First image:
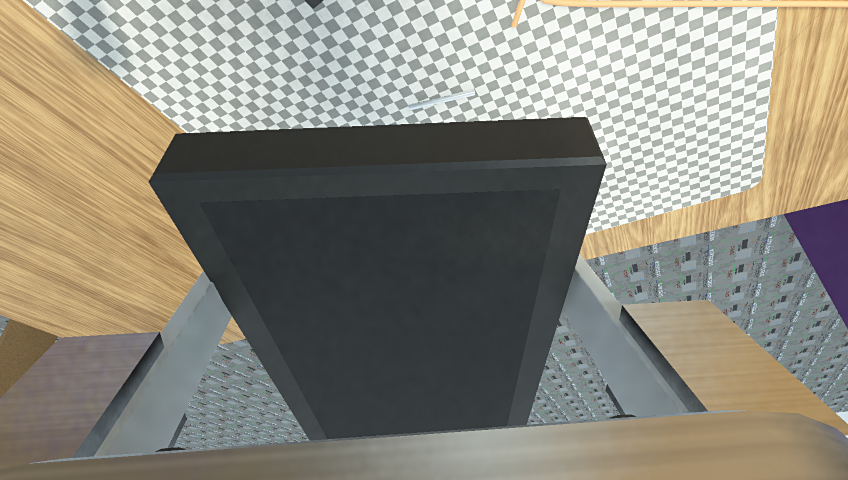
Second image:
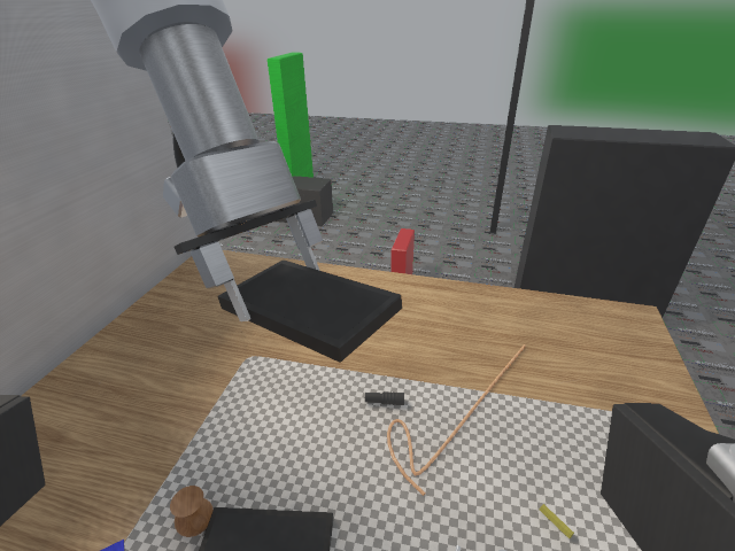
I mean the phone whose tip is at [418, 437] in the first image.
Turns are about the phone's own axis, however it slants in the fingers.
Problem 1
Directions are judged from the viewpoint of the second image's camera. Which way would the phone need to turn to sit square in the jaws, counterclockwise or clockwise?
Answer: clockwise
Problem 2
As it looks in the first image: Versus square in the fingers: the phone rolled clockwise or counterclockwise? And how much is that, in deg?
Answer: 4° clockwise
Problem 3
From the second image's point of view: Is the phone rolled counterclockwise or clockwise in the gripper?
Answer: counterclockwise
